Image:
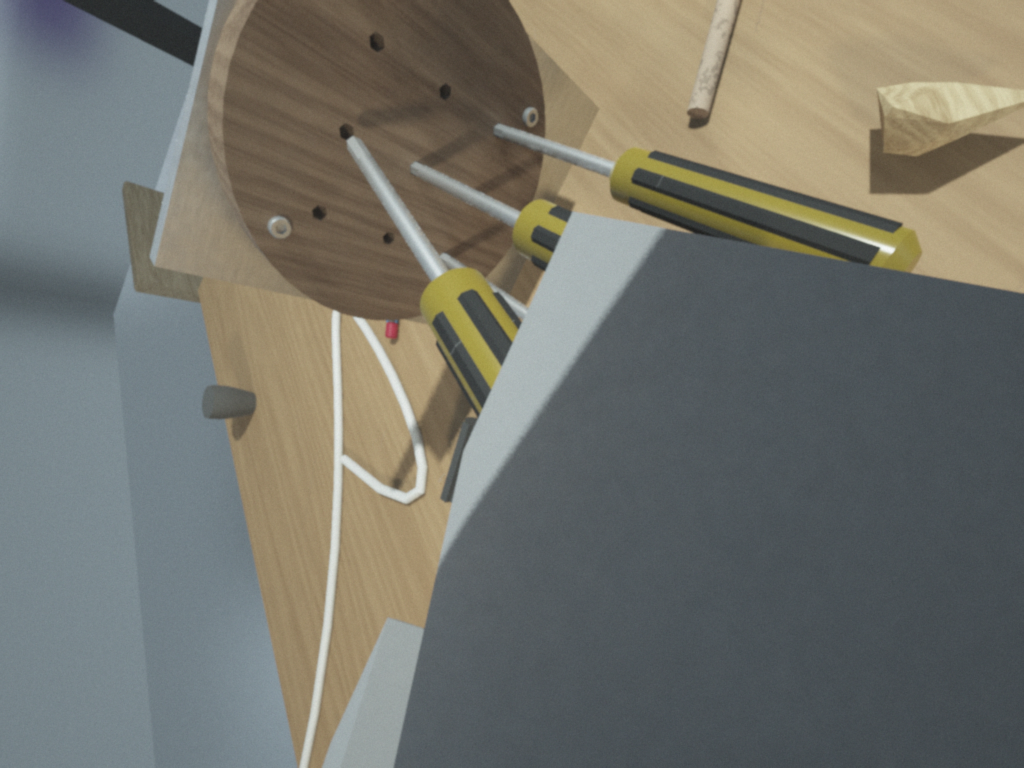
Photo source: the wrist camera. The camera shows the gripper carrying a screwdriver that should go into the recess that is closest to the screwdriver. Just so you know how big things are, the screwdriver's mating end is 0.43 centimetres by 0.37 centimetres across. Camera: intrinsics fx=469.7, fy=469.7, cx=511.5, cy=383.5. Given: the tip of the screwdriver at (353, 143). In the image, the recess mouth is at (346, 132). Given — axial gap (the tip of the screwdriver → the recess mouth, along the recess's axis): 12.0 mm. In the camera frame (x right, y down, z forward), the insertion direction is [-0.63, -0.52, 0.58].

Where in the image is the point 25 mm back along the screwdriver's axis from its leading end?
(386, 193)
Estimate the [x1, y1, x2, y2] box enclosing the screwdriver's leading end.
[346, 135, 361, 151]
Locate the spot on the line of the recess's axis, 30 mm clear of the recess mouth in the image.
(398, 158)
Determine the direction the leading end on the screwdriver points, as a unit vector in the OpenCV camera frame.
[-0.48, -0.73, 0.49]
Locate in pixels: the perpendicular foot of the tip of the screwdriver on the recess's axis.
(365, 141)
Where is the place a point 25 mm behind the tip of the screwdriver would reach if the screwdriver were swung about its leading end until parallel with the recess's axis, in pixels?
(400, 168)
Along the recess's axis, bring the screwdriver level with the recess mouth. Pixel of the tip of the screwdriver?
(335, 133)
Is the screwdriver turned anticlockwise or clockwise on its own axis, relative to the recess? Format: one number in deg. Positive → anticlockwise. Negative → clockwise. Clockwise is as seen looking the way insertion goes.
+3
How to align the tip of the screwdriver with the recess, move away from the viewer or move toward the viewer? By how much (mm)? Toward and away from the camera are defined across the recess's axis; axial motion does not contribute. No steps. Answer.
Away, 3 mm
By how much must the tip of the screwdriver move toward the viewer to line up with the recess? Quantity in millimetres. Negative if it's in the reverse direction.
-3
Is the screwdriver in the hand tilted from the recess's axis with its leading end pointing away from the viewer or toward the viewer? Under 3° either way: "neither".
neither
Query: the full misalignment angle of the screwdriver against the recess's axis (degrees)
16°
